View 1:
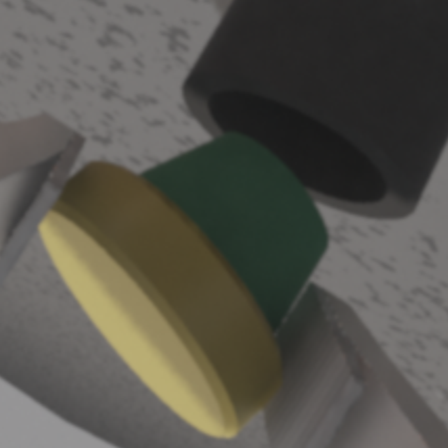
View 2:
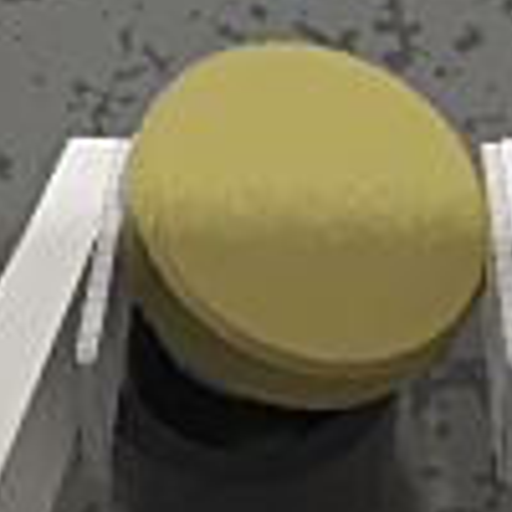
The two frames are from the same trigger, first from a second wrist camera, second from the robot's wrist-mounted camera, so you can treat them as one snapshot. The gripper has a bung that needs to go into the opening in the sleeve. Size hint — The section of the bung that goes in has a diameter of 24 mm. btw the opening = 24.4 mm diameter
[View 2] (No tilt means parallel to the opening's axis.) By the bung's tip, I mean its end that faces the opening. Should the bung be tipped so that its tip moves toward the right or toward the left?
Its tip should move toward the right.

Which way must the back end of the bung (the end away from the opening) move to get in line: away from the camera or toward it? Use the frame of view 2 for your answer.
Away from the camera

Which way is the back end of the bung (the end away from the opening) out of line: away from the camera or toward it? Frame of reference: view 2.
Toward it
